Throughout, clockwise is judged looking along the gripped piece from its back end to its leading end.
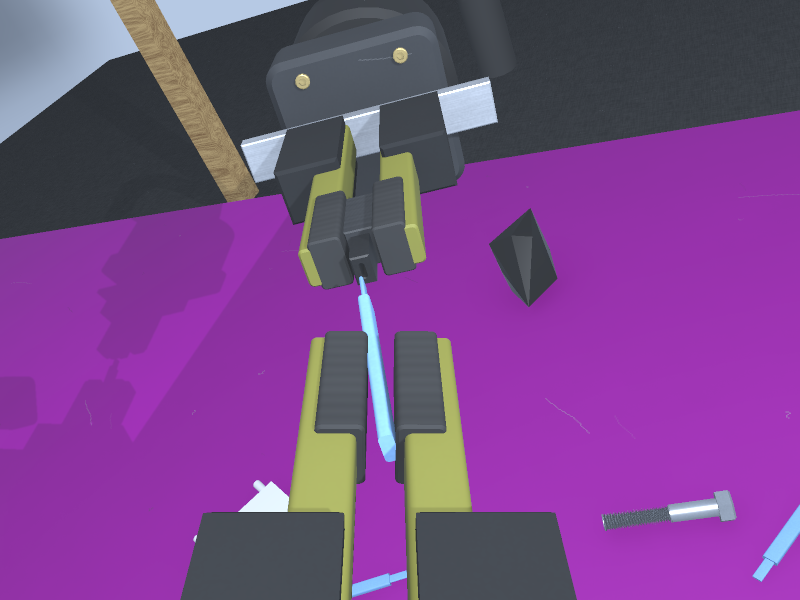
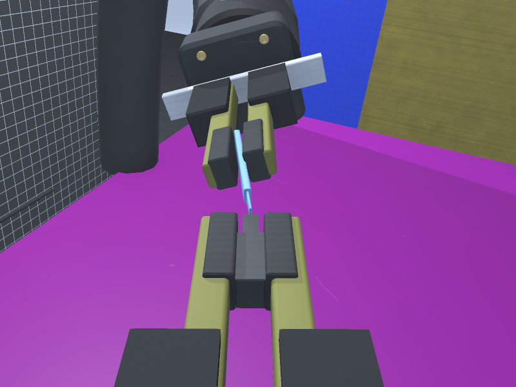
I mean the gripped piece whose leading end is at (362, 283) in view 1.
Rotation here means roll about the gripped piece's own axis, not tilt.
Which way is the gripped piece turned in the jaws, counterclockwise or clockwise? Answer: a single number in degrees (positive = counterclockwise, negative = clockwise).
+16
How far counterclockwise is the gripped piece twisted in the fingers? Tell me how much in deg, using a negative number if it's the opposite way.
+16
